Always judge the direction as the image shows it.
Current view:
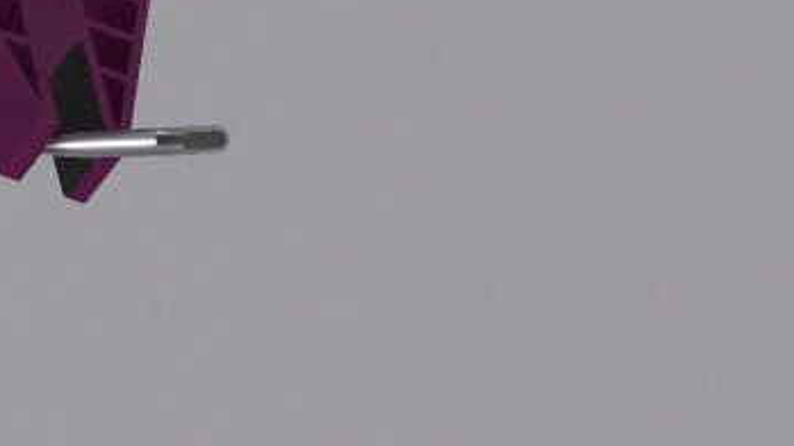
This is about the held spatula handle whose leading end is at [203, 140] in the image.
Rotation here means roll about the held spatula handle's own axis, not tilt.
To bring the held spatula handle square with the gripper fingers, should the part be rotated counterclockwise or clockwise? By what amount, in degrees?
Clockwise, 20°

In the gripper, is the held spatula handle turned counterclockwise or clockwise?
Counterclockwise

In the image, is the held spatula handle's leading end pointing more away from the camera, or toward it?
Toward
